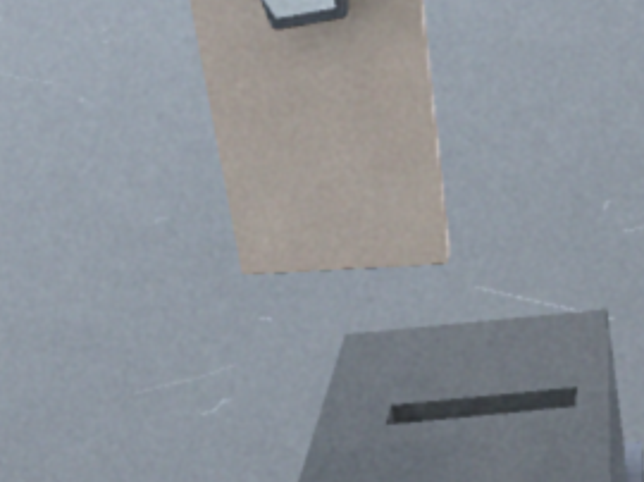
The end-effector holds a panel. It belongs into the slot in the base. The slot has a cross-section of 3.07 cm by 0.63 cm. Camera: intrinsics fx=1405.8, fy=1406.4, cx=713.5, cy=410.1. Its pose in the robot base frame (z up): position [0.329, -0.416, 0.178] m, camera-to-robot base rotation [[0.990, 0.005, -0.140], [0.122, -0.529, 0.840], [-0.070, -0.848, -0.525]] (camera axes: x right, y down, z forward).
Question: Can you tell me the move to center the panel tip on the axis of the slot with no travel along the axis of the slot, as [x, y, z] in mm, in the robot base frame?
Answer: [15.5, 3.9, 0.0]
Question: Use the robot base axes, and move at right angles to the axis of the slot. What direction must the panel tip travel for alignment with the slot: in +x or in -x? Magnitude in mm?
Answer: +x, 15.5 mm
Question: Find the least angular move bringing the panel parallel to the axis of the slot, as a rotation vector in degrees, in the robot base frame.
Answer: [1, -4, 0]
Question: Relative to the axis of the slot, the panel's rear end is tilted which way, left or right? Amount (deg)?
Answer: Right, 4 degrees
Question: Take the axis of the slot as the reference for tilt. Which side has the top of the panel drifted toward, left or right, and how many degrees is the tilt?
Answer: Right, 4°
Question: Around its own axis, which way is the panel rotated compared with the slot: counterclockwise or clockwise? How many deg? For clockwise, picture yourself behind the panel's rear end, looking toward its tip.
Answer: Counterclockwise, 3 degrees
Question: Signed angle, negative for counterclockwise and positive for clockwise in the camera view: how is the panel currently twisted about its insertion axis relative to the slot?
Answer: -3°
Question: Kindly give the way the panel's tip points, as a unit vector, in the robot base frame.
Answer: [-0.07, -0.02, -1.00]
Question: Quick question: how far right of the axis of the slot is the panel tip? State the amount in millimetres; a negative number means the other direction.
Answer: -15.8
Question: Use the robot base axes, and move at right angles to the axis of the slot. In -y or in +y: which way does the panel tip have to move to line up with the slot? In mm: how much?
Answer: +y, 3.9 mm
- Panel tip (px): (348,261)
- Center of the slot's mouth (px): (482,405)
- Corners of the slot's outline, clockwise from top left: (390,404), (576,386), (576,406), (385,425)
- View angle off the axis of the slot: 60 degrees
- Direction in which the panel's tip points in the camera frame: [0.00, 0.86, 0.52]
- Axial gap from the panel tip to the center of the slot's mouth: 28.0 mm
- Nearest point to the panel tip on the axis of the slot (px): (453,249)
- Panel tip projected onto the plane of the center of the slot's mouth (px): (383,418)
